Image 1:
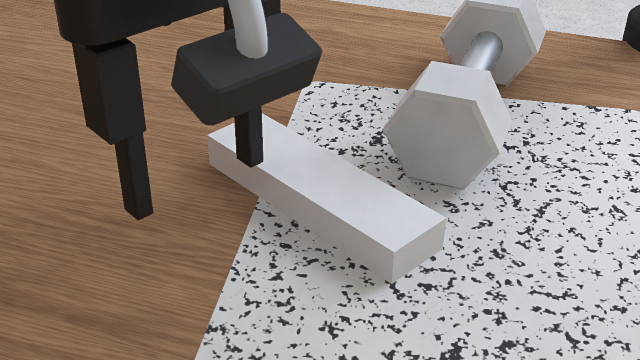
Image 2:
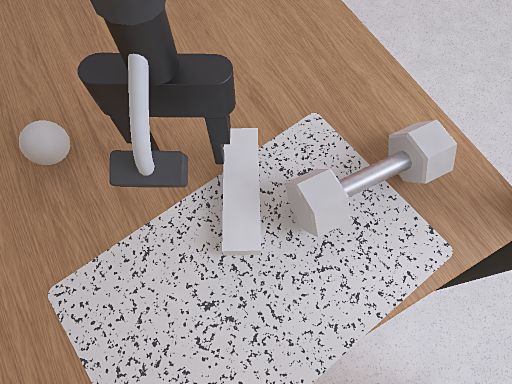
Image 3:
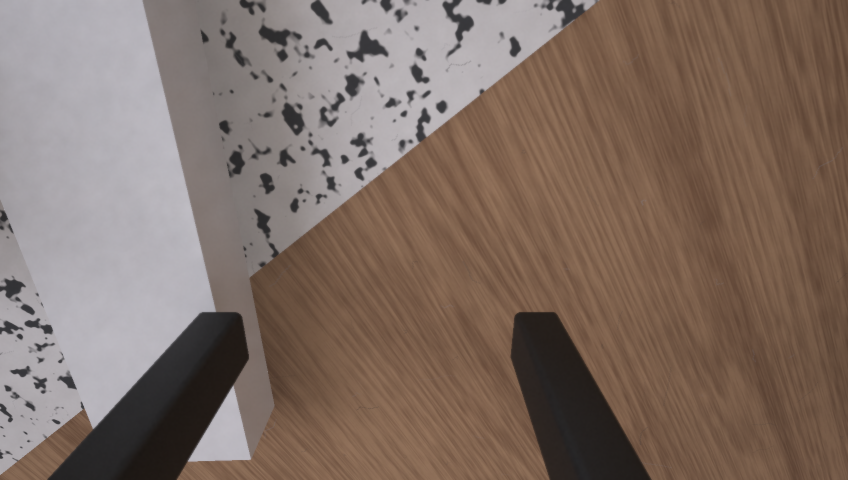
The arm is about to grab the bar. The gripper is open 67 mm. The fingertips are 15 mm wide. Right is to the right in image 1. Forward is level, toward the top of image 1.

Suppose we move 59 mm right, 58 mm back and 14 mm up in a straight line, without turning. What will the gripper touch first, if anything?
Nothing
